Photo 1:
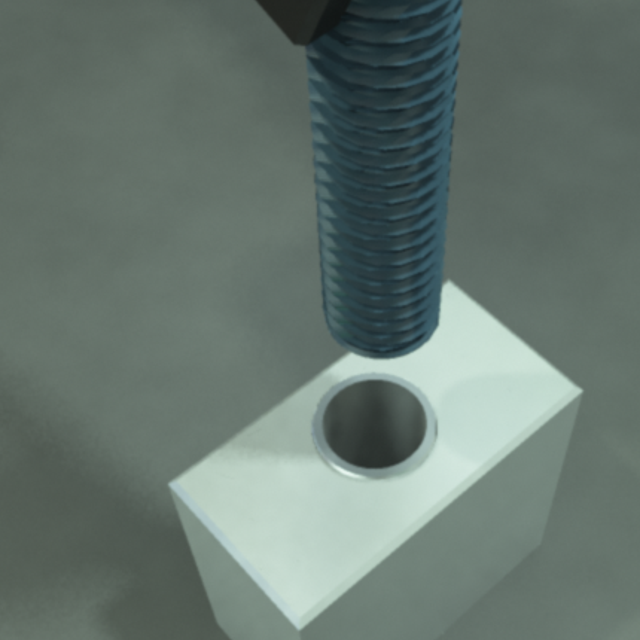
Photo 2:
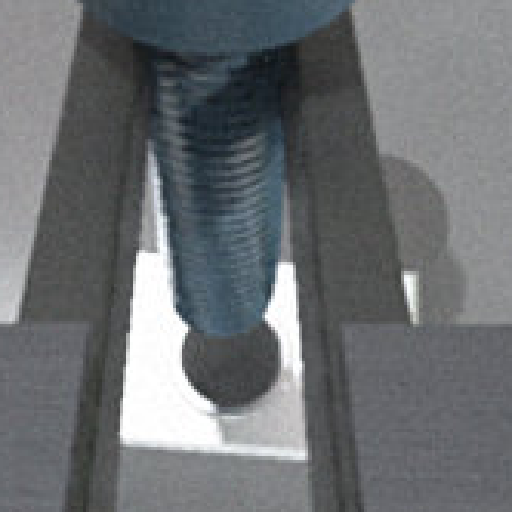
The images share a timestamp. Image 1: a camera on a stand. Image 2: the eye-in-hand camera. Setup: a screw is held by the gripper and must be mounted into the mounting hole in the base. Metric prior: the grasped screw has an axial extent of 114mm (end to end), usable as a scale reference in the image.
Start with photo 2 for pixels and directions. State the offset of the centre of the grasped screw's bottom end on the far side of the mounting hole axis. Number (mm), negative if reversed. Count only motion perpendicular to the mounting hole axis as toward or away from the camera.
0.1

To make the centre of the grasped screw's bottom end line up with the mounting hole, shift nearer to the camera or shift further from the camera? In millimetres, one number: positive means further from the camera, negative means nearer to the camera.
-0.1

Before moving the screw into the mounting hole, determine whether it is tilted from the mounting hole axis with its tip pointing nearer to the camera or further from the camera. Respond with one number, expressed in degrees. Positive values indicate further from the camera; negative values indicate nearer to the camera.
0

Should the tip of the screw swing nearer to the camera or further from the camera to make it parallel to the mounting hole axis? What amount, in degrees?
0°

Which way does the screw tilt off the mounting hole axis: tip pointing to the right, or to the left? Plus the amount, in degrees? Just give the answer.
0°

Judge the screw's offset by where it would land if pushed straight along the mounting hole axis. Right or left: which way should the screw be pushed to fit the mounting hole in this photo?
It should be pushed to the right.

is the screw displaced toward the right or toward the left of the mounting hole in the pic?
toward the left
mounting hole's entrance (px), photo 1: (374,422)
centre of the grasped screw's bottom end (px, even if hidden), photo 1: (381,315)
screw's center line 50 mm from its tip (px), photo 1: (382,83)
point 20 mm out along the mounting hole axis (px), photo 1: (373,364)
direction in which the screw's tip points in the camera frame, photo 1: [-0.02, 0.57, 0.82]
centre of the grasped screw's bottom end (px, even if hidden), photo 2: (220,285)
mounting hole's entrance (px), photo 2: (230,354)
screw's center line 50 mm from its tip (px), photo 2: (219,140)
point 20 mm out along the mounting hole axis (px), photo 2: (231,314)
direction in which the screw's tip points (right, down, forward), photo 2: [0.00, 0.61, 0.79]
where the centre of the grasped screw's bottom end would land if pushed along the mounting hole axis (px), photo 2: (220,354)
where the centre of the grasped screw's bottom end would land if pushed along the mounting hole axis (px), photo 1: (382,416)
